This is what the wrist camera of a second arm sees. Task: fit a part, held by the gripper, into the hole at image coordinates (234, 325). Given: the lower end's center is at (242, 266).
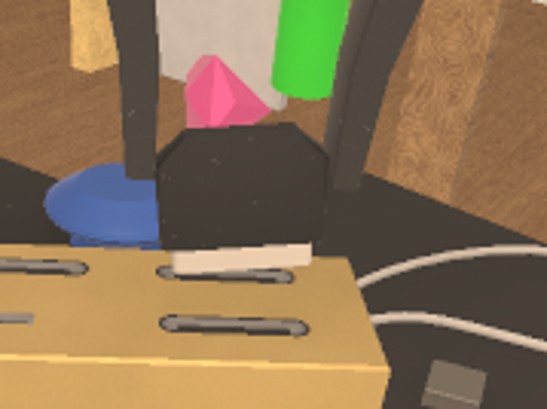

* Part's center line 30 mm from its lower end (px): (239, 143)
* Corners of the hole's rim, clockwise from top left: (163, 317), (302, 322), (306, 334), (164, 329)
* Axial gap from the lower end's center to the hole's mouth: 0.010 m
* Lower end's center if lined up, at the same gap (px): (239, 290)
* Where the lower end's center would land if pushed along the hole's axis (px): (237, 301)
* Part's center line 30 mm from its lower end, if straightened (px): (256, 146)

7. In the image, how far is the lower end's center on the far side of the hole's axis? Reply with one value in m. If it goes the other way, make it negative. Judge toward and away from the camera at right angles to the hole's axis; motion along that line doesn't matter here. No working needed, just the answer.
0.012

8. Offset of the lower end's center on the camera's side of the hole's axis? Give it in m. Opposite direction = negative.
-0.012

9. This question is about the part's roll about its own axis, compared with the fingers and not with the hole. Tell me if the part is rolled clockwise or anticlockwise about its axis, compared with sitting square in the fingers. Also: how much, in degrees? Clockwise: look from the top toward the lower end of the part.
0°

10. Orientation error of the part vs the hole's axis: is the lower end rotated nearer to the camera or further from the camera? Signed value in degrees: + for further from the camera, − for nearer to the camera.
-3
